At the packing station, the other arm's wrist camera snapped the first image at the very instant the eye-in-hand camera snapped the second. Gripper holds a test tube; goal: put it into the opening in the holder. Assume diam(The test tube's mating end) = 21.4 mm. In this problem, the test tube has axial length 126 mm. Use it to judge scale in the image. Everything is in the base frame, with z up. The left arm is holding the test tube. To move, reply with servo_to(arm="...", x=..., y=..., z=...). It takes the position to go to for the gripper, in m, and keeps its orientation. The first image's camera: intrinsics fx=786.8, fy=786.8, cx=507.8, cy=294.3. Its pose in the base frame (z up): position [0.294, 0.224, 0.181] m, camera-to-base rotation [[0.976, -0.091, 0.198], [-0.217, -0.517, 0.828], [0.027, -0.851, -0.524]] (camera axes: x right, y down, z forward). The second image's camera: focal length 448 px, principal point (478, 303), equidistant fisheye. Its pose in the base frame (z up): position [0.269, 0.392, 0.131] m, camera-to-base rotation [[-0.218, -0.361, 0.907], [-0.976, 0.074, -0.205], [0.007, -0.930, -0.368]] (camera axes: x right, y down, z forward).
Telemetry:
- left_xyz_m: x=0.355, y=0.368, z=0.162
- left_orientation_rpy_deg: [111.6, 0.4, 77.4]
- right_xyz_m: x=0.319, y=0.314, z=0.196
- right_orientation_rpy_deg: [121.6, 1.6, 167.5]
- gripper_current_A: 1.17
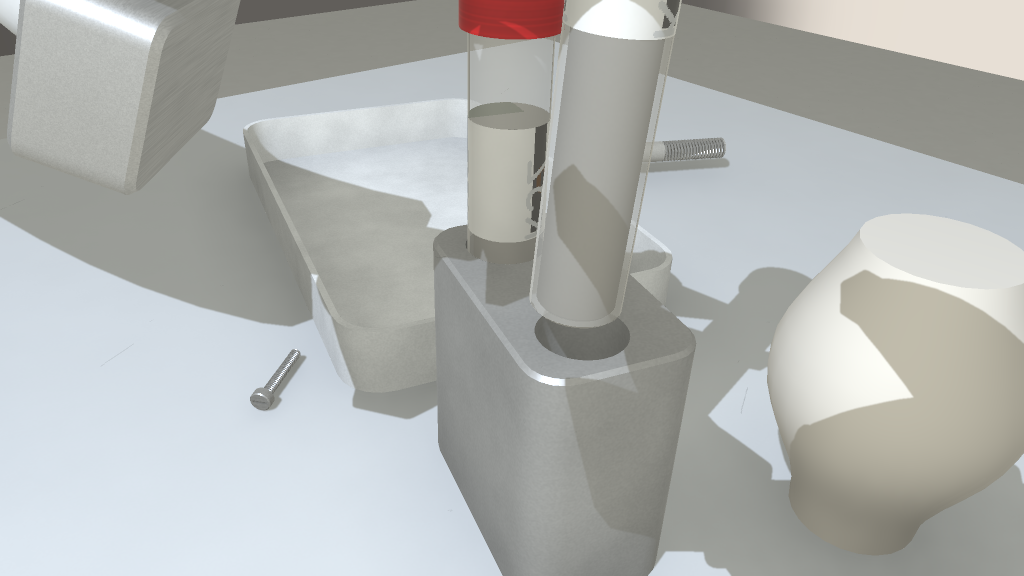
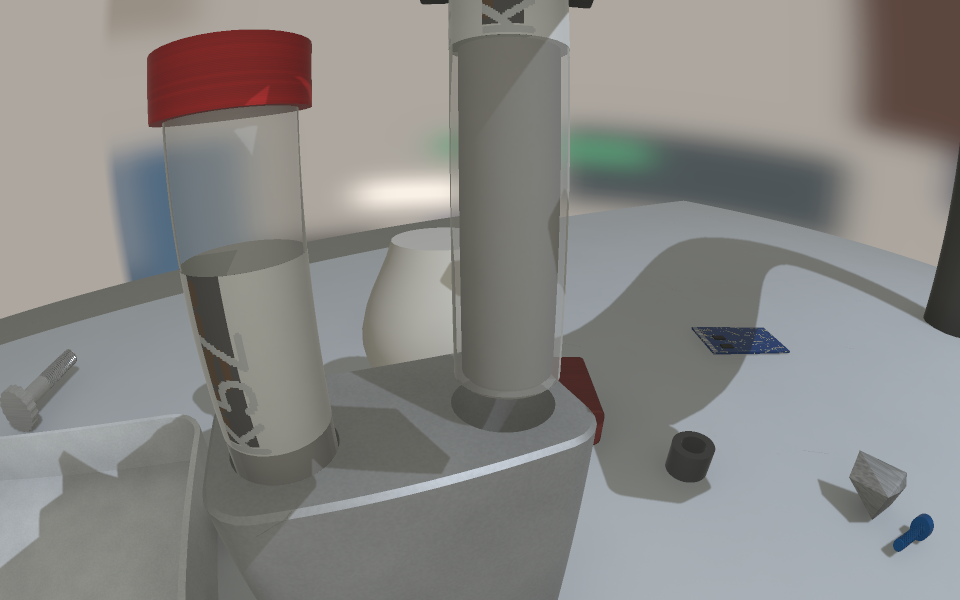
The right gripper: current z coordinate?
0.196 m
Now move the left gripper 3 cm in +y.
servo_to(arm="left", x=0.355, y=0.398, z=0.162)
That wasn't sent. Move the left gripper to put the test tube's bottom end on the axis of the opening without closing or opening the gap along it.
servo_to(arm="left", x=0.357, y=0.368, z=0.162)
